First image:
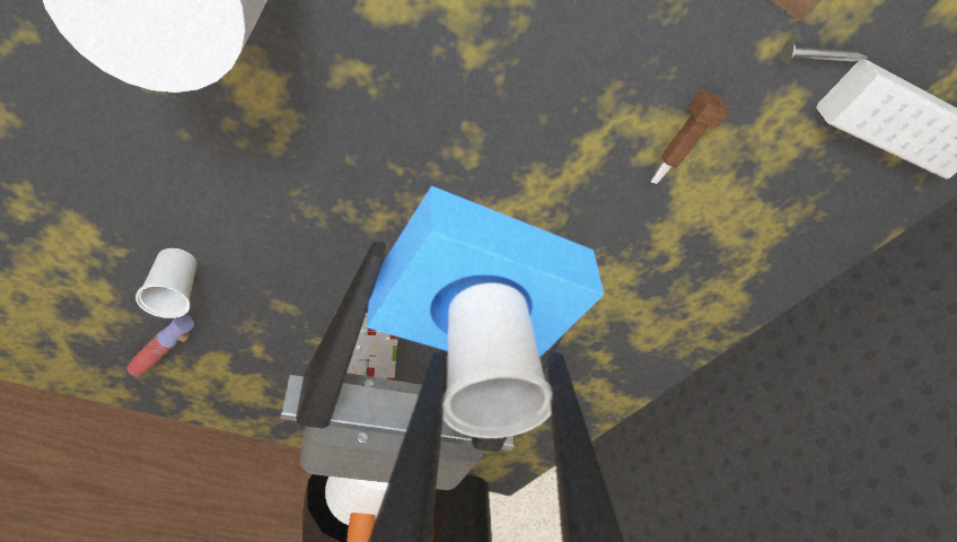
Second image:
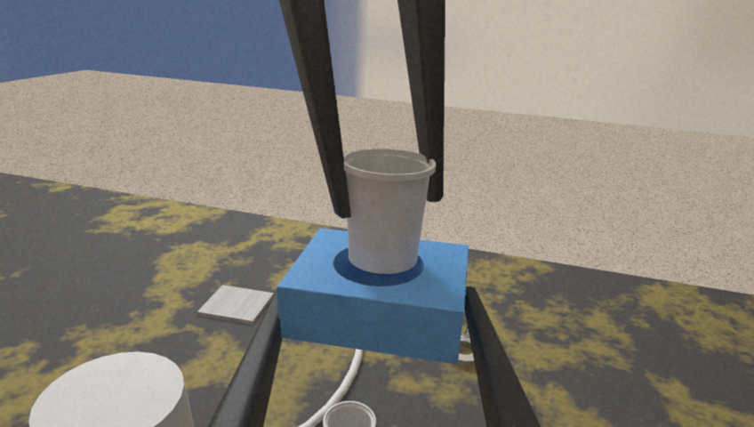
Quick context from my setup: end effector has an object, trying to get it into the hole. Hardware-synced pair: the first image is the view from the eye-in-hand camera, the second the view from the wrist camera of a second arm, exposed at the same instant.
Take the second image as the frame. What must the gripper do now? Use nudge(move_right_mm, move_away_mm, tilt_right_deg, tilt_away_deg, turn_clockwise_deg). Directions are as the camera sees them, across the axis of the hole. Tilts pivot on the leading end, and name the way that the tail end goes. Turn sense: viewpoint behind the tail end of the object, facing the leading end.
nudge(-1.4, -1.9, -1, -1, 0)
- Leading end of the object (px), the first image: x=487, y=310
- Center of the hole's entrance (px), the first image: x=481, y=309
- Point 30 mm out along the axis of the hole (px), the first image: x=487, y=389
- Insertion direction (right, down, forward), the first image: [-0.05, -0.73, 0.68]
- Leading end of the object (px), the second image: x=382, y=257
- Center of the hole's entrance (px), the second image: x=378, y=262
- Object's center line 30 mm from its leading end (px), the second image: x=387, y=178
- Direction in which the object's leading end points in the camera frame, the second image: [-0.05, 0.92, 0.38]
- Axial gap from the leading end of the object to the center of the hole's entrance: 1 mm
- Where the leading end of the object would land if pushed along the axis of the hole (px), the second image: x=382, y=260
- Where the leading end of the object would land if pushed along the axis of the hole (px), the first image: x=487, y=307
